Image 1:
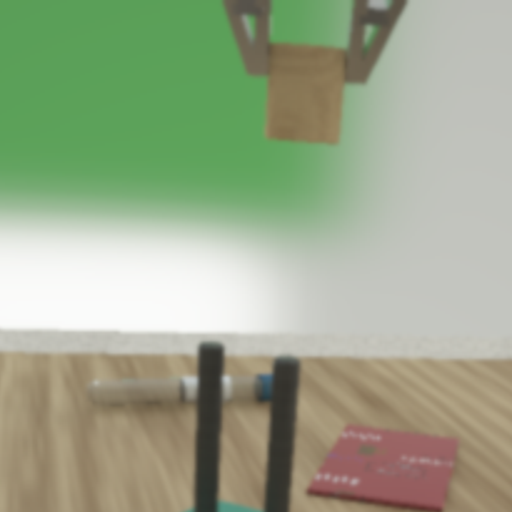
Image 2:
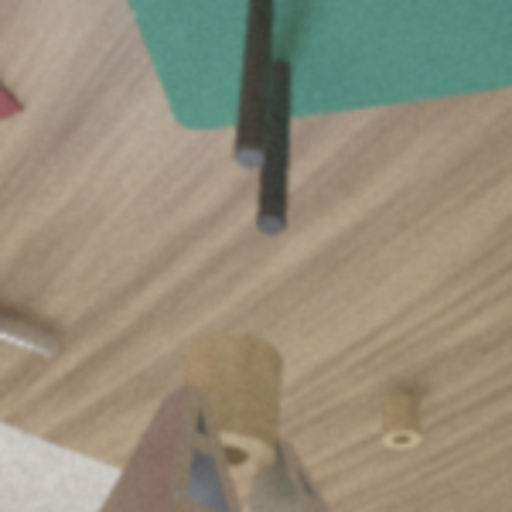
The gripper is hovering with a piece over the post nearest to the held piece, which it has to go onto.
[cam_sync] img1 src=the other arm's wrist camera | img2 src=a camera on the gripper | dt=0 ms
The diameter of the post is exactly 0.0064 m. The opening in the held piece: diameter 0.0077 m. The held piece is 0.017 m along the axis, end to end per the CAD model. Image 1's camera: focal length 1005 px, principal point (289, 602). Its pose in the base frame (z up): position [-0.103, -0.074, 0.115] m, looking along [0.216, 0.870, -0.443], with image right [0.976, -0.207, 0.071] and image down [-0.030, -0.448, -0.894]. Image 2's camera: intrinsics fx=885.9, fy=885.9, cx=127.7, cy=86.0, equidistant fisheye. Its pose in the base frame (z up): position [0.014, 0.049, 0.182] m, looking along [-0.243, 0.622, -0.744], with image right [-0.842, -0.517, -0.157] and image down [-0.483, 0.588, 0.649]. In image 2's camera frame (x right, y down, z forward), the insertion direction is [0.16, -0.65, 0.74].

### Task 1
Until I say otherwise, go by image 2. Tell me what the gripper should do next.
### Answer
It's lined up and straight, so slide it straight on.

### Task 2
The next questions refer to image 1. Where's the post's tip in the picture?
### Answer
(287, 357)

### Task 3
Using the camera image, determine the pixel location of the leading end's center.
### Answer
(302, 141)

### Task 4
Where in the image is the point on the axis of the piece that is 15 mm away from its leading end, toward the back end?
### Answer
(307, 58)

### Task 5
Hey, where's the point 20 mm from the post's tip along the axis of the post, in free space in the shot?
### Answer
(293, 265)

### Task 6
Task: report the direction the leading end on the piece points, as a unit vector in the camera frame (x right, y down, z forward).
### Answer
[-0.07, 0.90, 0.44]

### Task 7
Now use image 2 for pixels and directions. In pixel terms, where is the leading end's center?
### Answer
(233, 358)

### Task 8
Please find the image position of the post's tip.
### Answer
(249, 158)

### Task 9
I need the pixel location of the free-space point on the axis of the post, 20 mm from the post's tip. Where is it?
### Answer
(242, 239)

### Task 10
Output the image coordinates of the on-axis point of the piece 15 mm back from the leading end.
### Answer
(224, 443)

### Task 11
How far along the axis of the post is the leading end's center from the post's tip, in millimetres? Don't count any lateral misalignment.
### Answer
45 mm

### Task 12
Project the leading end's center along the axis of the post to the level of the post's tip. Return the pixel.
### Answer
(252, 157)

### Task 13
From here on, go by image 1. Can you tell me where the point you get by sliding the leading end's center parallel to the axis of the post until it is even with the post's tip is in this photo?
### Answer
(287, 358)

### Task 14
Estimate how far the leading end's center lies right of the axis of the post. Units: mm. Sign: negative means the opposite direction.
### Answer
0
